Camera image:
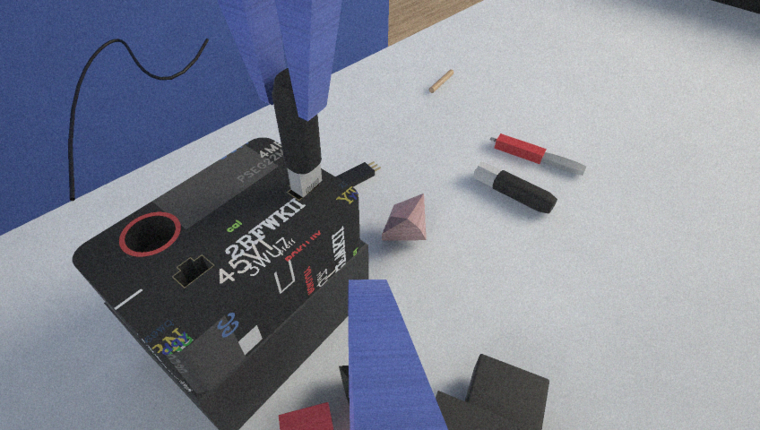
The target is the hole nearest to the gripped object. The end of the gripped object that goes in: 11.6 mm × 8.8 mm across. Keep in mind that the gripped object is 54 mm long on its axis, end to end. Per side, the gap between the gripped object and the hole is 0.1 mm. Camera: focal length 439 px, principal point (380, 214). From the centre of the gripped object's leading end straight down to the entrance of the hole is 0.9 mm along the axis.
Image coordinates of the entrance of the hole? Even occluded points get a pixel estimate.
(303, 188)
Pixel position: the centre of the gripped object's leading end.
(306, 185)
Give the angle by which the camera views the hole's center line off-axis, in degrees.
46.2
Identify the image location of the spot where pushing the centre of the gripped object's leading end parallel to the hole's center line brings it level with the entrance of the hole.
(307, 186)
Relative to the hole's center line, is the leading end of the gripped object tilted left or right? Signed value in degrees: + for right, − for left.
-0.4
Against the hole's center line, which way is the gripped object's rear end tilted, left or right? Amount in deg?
0.4° right
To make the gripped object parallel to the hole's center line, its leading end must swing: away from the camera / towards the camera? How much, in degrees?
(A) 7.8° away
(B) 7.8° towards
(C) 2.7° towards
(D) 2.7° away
B
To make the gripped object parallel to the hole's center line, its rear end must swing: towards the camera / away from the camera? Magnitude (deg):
7.8° away
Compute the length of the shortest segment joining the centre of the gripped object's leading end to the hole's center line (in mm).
1.5
